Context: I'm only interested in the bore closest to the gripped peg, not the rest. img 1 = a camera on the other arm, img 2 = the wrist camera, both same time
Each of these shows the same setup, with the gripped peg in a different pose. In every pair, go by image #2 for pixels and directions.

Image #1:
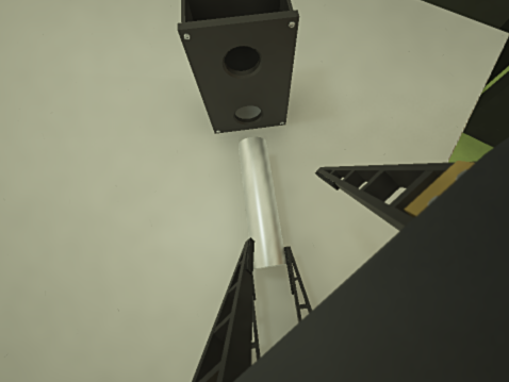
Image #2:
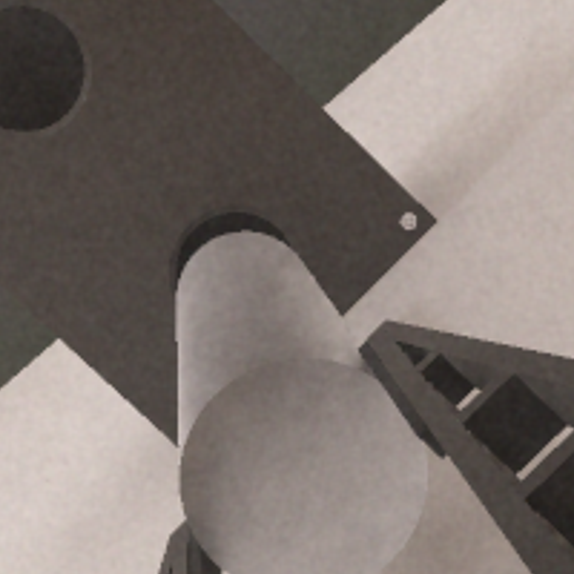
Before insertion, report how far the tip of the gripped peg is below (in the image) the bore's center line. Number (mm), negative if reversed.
0.0
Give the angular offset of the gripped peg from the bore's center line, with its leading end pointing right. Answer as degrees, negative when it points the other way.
-0.1
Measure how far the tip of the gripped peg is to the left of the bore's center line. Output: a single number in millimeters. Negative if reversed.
0.0
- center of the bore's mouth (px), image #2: (236,273)

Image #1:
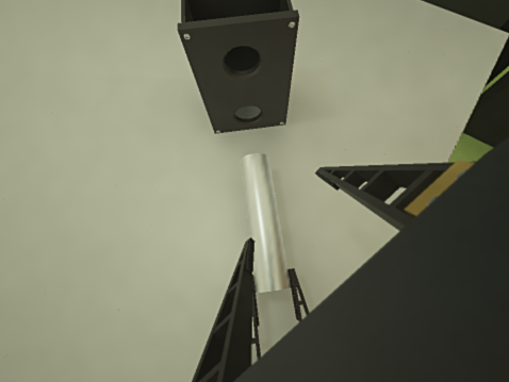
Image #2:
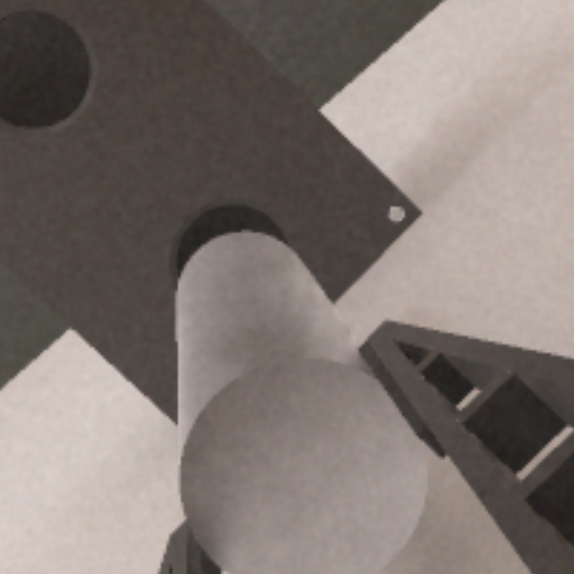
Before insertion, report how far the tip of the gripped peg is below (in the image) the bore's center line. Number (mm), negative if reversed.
0.1
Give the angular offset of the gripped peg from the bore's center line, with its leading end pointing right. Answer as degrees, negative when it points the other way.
-0.3
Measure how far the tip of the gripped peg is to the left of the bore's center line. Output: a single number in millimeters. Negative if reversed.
-0.1
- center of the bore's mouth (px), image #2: (233,262)

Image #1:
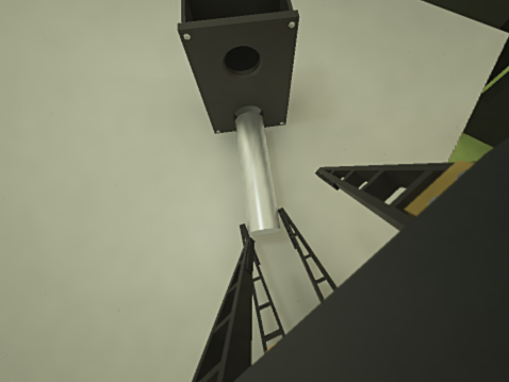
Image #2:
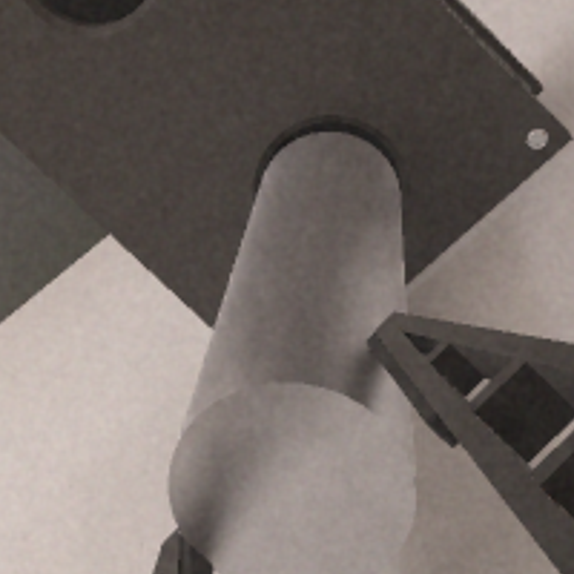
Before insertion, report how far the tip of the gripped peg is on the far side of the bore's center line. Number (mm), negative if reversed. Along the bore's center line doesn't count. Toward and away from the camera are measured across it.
0.1
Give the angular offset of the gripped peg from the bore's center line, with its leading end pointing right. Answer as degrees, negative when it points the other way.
-0.3
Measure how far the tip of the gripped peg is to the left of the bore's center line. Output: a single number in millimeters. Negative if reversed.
0.1
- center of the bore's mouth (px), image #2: (330,191)

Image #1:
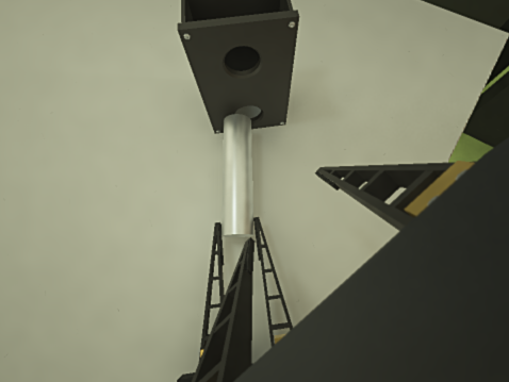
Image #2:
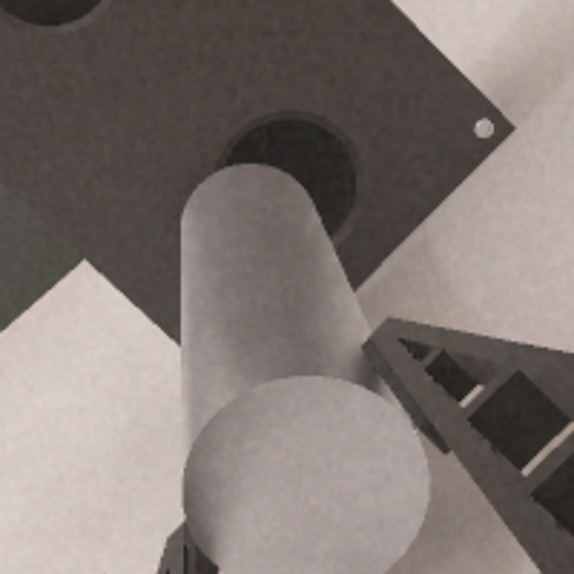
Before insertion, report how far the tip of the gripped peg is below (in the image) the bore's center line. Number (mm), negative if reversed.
9.3
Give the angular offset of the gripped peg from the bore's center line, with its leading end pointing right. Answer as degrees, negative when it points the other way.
1.7
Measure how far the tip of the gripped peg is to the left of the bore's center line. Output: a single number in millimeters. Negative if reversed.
9.9
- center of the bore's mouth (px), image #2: (289,187)

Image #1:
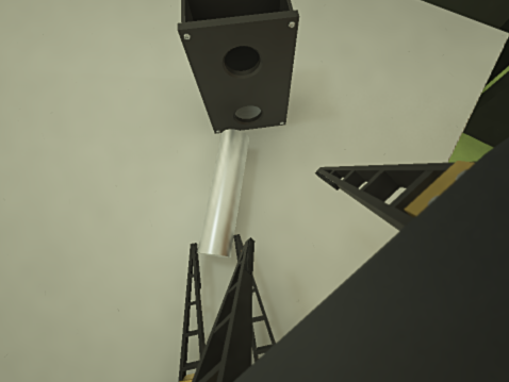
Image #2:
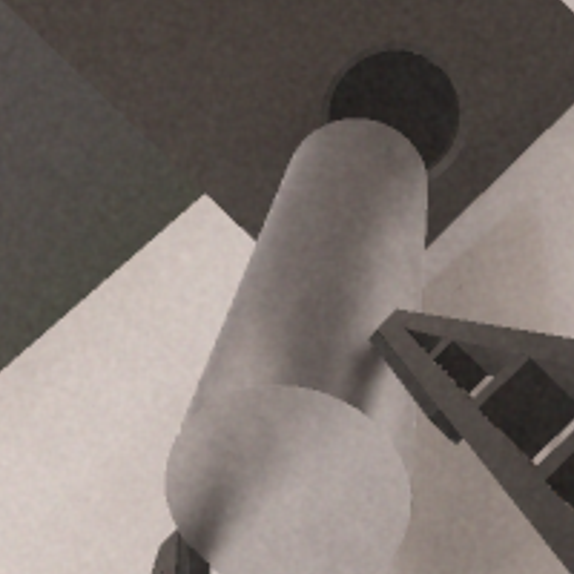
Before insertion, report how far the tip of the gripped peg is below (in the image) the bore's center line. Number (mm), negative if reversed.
13.8
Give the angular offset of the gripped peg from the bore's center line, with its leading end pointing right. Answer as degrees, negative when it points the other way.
9.7
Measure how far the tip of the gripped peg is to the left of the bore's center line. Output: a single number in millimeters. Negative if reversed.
11.8
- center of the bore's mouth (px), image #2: (395,117)

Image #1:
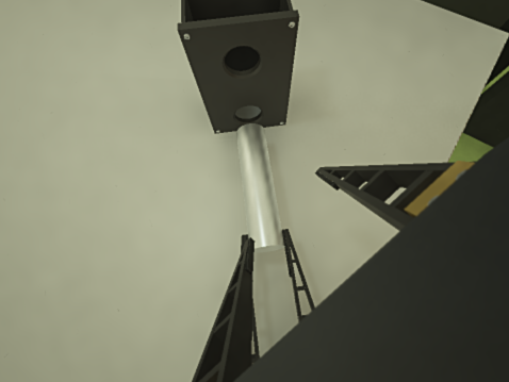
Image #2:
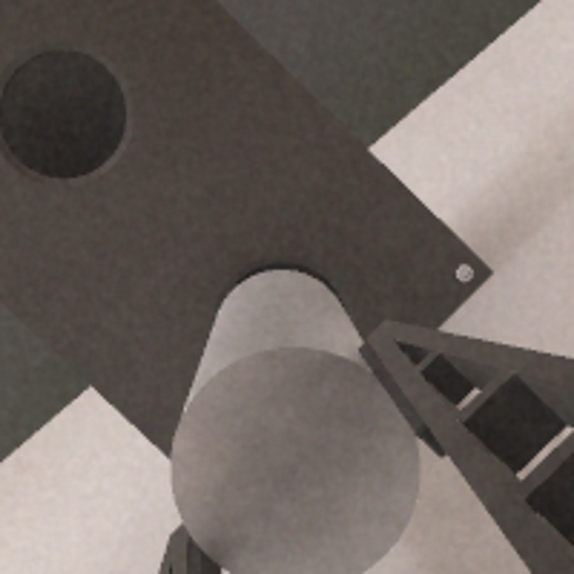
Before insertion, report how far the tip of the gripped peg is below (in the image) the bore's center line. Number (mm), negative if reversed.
-1.3
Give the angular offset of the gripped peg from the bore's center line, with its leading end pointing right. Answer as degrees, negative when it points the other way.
2.5
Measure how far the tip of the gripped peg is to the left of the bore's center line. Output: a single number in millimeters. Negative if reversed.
1.9
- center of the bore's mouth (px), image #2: (283,326)
